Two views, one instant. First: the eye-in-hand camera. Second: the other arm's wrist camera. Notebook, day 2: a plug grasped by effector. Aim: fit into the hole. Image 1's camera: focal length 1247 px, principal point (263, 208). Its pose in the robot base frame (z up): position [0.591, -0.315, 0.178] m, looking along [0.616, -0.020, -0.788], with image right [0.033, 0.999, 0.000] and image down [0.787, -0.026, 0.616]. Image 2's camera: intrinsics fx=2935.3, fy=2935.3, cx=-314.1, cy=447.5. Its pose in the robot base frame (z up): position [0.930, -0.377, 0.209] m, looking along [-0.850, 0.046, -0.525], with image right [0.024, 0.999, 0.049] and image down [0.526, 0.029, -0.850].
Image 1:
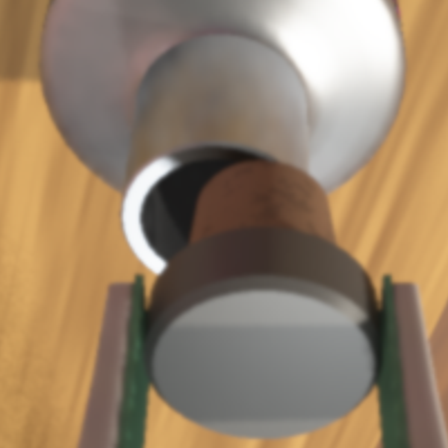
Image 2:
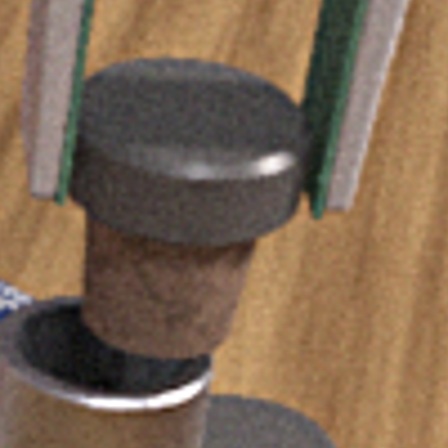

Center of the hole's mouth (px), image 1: (215, 221)
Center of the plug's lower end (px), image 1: (263, 212)
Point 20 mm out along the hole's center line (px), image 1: (210, 344)
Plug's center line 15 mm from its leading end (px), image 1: (263, 308)
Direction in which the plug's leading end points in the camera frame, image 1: [0.00, -0.66, 0.75]
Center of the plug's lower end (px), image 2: (156, 317)
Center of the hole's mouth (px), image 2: (103, 346)
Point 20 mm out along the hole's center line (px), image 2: (129, 163)
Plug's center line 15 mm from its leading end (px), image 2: (178, 185)
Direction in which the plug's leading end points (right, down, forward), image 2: [-0.05, 0.82, 0.57]
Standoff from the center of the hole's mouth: 2.0 mm
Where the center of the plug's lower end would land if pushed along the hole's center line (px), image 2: (154, 334)
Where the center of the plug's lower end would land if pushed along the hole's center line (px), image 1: (263, 201)
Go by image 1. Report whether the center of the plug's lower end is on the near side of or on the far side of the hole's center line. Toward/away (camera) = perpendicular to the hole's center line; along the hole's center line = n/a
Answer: Near side
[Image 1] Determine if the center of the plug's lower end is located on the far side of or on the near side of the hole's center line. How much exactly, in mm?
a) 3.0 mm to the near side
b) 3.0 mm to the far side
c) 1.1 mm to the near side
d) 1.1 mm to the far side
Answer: a
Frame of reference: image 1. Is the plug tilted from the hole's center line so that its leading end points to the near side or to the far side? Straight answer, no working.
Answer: Near side
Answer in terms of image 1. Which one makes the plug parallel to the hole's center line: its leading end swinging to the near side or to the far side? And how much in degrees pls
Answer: 3.0° to the far side
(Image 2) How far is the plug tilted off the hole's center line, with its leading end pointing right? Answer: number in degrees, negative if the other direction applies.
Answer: -0.5
